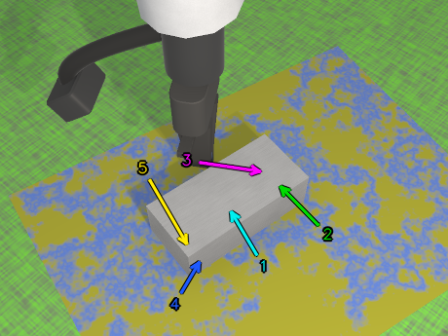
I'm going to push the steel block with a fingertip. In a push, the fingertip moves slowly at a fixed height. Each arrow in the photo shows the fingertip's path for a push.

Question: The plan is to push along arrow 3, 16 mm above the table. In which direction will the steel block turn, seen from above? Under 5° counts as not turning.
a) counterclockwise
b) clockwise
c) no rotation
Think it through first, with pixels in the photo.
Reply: The push goes from (200, 162) to (259, 171).
In the photo, it goes mostly right.
The center of mass is at (228, 203).
The push's line passes above the center of mass.
Pushing right, above the center of mass, turns it clockwise.
Answer: b
